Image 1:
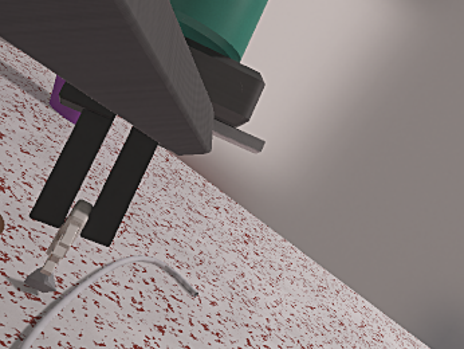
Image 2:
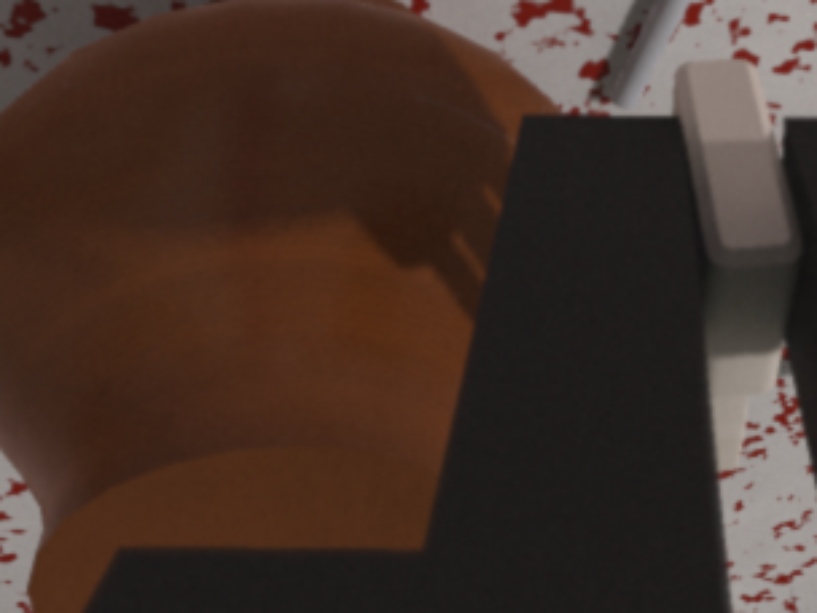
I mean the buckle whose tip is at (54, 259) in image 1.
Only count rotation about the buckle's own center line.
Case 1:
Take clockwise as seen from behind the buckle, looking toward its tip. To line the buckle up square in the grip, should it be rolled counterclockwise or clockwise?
Clockwise
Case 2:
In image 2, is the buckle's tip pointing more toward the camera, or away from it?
Away
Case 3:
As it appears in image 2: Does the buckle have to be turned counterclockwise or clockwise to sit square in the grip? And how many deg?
6° clockwise
